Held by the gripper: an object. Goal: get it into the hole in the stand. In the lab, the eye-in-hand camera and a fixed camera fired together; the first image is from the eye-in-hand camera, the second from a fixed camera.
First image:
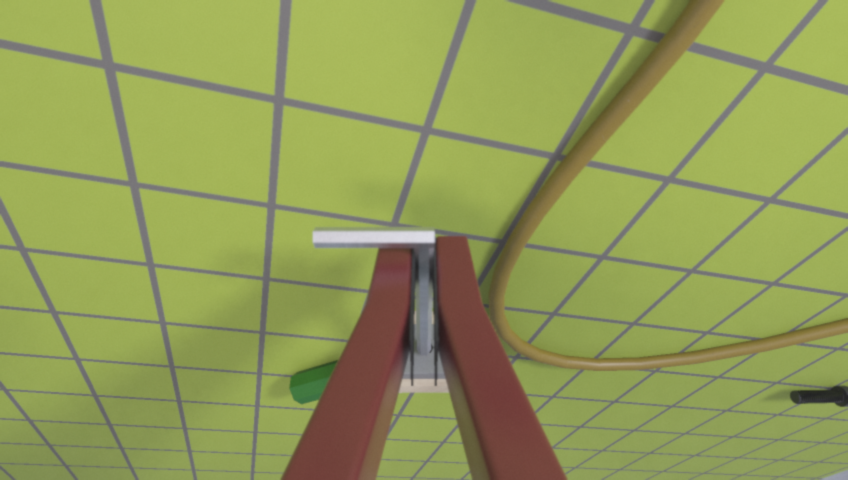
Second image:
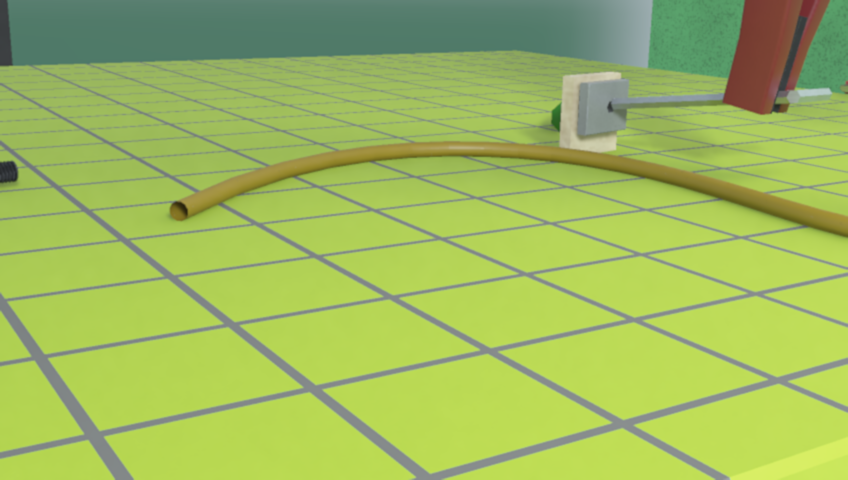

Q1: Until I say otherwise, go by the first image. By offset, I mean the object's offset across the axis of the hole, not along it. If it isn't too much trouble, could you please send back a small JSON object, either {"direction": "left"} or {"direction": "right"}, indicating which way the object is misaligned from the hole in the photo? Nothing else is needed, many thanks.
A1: {"direction": "left"}
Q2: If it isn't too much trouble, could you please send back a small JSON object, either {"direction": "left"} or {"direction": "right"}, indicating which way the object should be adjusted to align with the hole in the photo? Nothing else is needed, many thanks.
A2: {"direction": "right"}
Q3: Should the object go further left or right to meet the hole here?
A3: right
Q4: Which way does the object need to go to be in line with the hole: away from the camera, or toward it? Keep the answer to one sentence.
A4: It needs to go away from the camera.
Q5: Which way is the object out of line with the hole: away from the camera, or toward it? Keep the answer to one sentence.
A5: It is out of line toward the camera.
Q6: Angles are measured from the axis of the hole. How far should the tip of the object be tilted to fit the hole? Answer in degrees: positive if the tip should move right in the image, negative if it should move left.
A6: -4°
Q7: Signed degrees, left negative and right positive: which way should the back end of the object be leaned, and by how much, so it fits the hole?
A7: +4°
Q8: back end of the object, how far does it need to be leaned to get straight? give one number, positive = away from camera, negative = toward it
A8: +9°
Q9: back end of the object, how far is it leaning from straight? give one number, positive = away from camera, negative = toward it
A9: -9°
